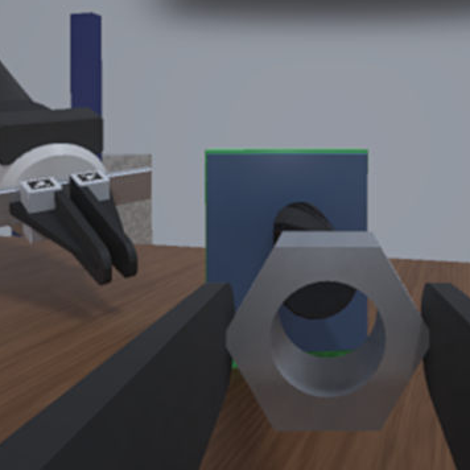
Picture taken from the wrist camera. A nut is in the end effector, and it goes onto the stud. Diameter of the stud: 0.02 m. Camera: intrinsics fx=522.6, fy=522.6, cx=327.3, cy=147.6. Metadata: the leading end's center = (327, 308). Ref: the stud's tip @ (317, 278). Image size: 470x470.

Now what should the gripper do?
Swing the nut's back end 6° right and 3° away from the camera, pivoting on its leading end. Shift the nut 3.4 mm towards the camera. Then slide it straight on.
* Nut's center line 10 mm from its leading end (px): (327, 325)
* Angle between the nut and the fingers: 0°
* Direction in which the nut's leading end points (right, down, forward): [0.00, 0.00, 1.00]
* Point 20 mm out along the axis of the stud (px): (327, 305)
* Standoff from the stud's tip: 11.8 mm
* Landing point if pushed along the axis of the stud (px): (322, 292)
